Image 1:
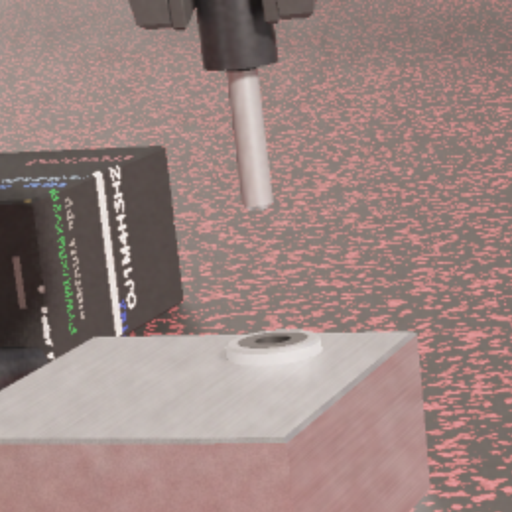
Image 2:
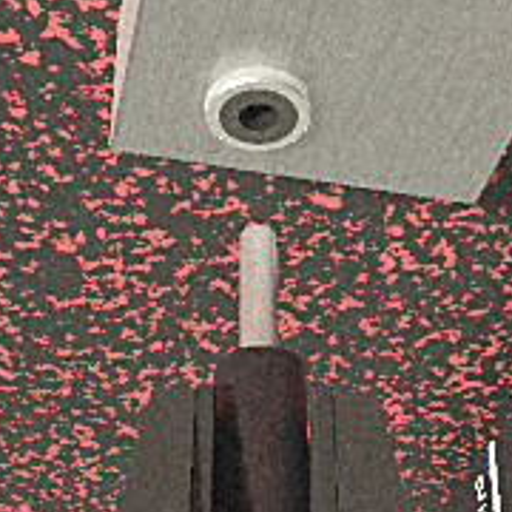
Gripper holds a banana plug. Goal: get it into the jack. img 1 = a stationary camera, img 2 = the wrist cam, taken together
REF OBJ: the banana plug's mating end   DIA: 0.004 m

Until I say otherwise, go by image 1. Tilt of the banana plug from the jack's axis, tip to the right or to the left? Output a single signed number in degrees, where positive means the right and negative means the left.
1

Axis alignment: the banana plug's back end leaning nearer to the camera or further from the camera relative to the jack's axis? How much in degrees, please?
0 degrees

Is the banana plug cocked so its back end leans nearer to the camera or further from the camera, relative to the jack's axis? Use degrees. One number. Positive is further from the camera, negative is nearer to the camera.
0
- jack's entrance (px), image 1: (272, 339)
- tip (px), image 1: (258, 208)
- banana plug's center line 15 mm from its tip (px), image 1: (243, 89)
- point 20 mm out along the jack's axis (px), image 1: (256, 186)
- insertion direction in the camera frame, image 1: [0.08, 0.95, 0.32]
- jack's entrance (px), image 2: (258, 117)
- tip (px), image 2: (258, 232)
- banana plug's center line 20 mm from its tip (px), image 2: (260, 387)
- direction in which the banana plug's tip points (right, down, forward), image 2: [0.00, -0.86, 0.51]
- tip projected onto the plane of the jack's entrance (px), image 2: (258, 113)
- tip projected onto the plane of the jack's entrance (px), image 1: (272, 341)

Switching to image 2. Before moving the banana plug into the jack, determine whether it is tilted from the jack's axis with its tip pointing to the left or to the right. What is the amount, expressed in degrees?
left, 1 degree
